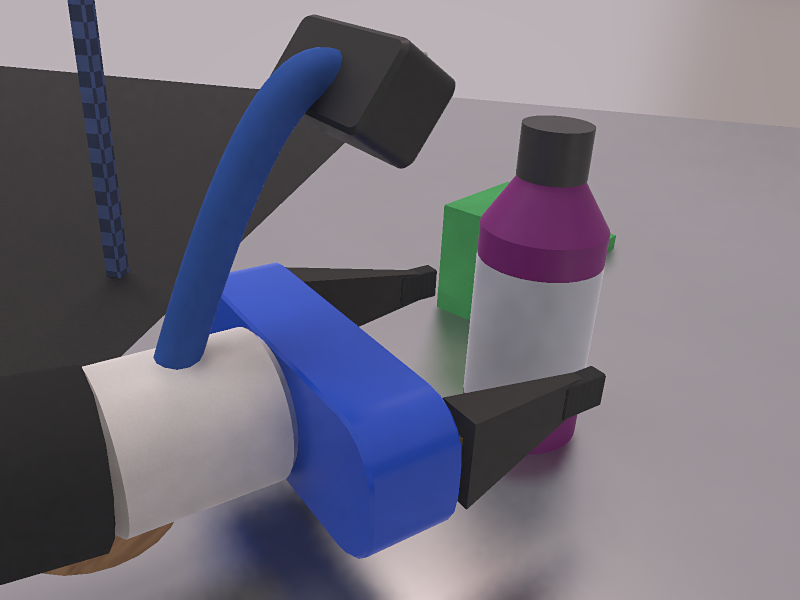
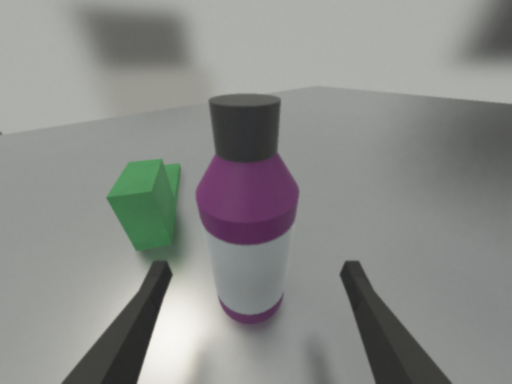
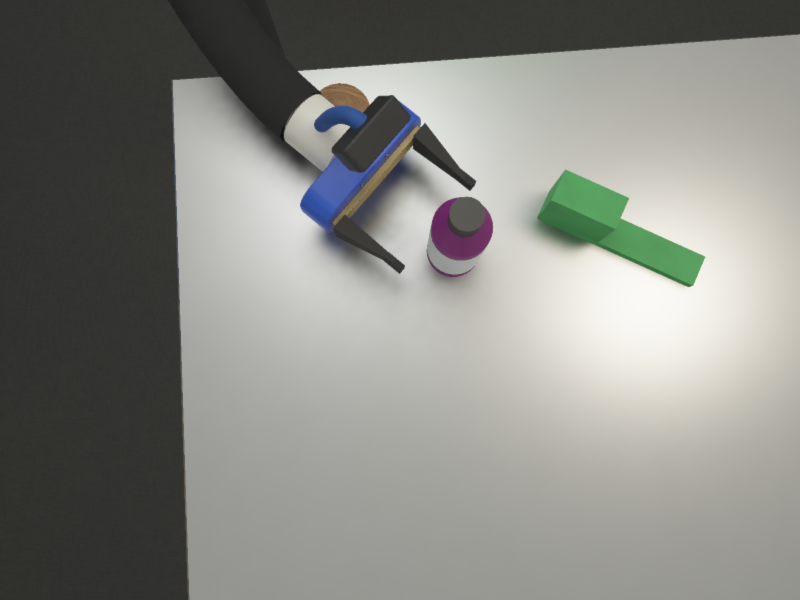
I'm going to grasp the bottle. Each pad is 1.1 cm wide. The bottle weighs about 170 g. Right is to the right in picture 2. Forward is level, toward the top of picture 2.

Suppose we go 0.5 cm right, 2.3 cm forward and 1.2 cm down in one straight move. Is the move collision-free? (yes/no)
yes
